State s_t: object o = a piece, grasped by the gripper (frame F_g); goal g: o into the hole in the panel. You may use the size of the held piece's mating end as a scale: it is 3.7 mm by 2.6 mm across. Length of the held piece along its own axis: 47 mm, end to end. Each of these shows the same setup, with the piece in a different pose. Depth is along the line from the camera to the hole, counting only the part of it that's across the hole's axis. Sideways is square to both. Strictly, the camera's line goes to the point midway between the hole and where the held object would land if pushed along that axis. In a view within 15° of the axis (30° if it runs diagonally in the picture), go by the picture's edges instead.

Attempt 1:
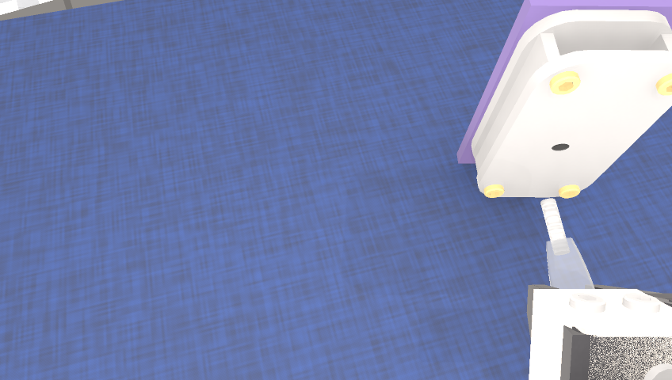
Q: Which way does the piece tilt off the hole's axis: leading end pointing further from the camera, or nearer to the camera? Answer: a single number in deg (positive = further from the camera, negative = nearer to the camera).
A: +3
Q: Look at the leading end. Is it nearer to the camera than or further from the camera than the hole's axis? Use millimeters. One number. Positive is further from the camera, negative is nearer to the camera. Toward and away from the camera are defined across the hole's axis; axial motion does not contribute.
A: +5.0
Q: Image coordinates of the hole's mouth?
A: [560, 147]
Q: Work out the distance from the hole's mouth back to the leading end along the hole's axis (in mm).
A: 12.2 mm

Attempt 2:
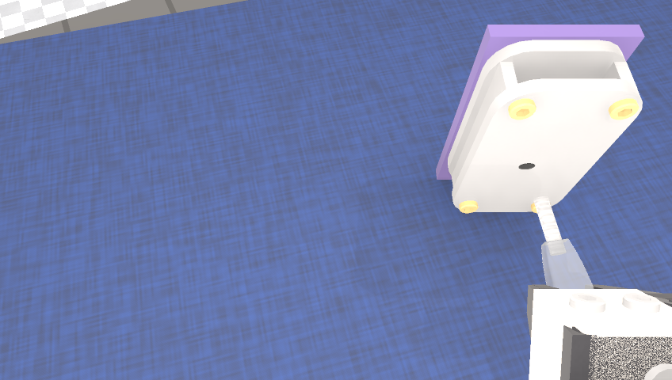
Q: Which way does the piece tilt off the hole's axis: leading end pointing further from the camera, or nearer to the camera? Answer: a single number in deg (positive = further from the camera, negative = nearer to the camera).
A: -7
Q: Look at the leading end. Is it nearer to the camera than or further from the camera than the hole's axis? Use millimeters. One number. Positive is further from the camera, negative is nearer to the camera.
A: -3.0
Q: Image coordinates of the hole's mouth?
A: [526, 166]
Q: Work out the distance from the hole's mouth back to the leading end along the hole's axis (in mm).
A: 11.9 mm

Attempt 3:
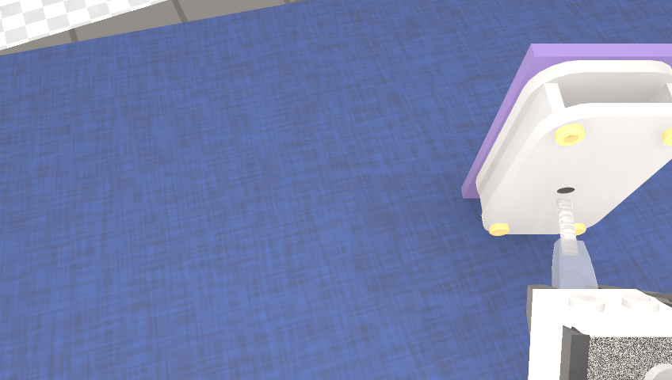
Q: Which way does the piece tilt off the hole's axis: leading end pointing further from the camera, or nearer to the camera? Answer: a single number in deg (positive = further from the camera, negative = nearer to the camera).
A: +4
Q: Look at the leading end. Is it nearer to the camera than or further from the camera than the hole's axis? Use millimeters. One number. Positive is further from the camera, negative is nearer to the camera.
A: +1.1
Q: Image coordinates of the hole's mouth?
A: [565, 190]
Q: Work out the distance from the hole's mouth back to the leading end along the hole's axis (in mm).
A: 2.2 mm

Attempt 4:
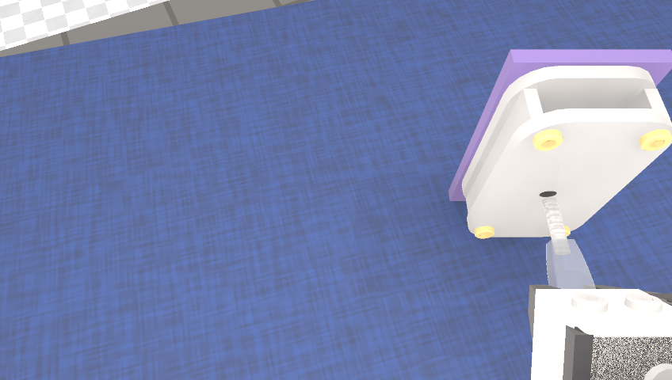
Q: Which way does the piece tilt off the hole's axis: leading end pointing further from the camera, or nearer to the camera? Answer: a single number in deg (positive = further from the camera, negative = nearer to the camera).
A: 0
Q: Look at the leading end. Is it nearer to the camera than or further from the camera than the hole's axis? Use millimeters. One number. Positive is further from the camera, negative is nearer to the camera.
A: 0.0
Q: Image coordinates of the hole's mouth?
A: [547, 194]
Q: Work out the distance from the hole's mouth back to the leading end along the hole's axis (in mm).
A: 1.7 mm

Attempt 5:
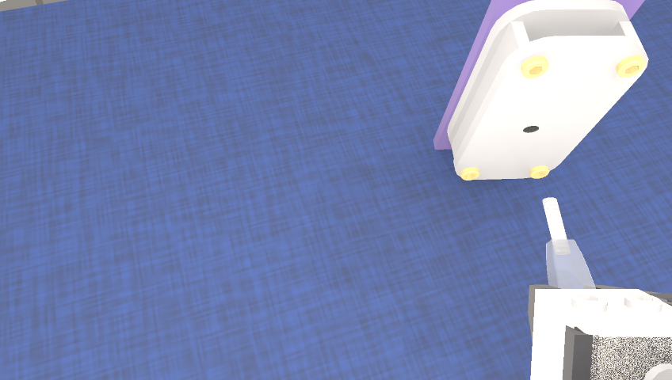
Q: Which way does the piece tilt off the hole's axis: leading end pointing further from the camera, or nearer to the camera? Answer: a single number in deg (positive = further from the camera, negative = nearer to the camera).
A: +3
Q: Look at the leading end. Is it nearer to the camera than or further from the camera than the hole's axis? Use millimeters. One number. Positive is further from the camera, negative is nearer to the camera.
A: +1.3
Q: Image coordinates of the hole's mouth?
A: [531, 129]
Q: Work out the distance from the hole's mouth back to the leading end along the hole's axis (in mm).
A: 21.7 mm

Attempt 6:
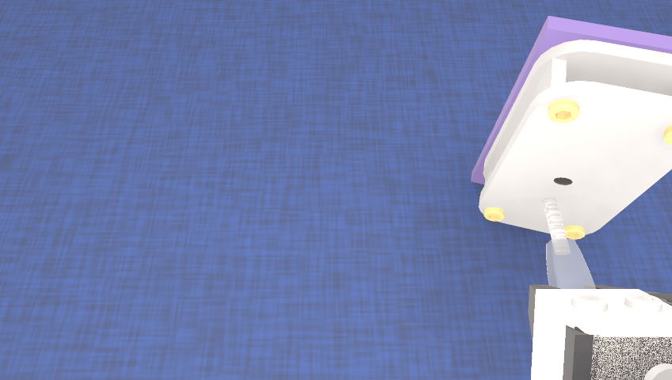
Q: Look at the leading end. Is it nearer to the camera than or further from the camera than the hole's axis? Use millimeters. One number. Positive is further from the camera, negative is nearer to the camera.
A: +5.0
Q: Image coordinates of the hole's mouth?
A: [563, 181]
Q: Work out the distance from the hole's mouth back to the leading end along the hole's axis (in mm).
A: 2.6 mm

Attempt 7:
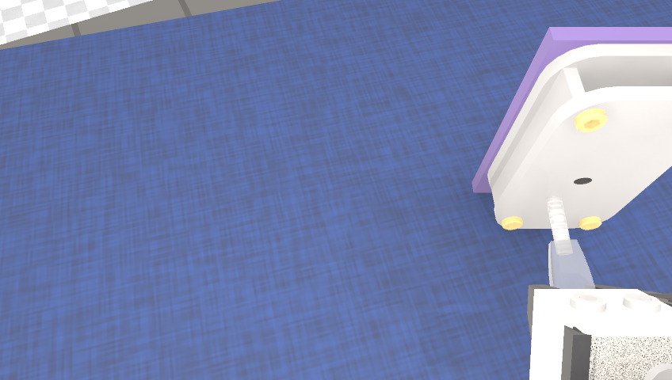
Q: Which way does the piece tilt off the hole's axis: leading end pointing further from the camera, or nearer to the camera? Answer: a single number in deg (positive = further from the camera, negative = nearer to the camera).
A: -6
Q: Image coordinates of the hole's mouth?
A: [582, 181]
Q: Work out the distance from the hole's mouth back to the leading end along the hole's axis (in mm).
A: 3.0 mm

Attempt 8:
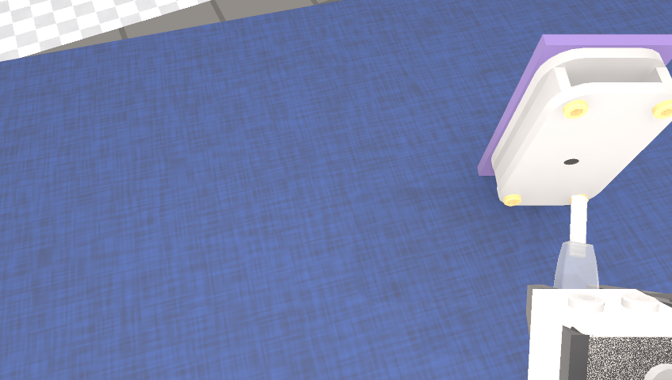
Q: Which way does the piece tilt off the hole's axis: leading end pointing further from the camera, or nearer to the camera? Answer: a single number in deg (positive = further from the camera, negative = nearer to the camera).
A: -8
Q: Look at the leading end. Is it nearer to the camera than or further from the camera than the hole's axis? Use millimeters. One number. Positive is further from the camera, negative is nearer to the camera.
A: -21.3
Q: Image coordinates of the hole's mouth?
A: [571, 161]
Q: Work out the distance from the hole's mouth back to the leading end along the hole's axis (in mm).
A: 22.1 mm
